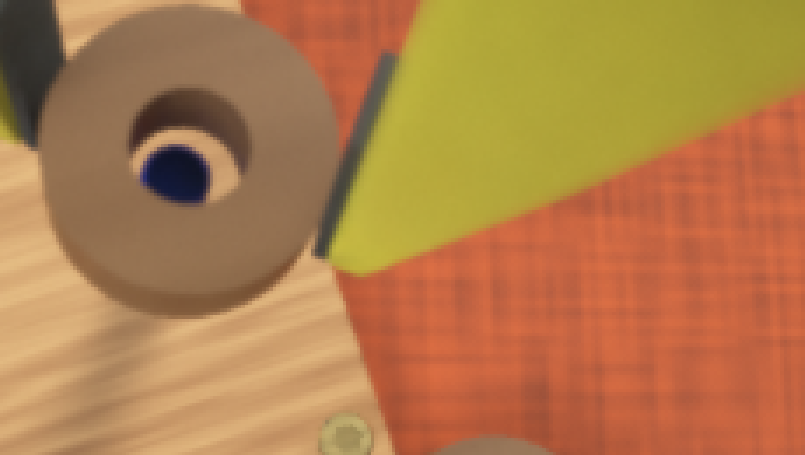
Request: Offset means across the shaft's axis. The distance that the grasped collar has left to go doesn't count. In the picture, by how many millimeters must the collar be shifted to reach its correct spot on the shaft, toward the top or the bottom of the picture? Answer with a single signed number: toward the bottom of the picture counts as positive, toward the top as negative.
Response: -1.5 mm

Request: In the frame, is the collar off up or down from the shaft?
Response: down
